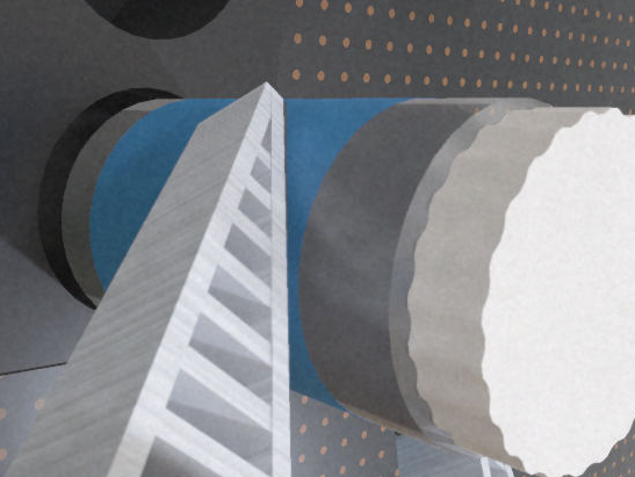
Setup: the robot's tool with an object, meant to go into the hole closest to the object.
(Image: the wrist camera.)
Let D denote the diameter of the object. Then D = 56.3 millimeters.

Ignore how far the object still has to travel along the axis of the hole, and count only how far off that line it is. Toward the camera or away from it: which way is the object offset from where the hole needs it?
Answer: Away

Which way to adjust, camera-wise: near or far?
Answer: Near.

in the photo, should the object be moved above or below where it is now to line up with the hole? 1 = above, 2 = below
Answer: 1

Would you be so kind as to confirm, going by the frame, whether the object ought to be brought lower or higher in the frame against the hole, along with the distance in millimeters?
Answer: Higher, 1.3 mm

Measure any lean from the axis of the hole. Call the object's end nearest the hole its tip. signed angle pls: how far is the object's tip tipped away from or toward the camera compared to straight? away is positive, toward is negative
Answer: +3°

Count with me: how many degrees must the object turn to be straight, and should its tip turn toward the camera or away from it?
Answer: 3 degrees, toward the camera.

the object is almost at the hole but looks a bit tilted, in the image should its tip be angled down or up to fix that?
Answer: its tip should be angled up.

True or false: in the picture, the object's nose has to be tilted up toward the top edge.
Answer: True
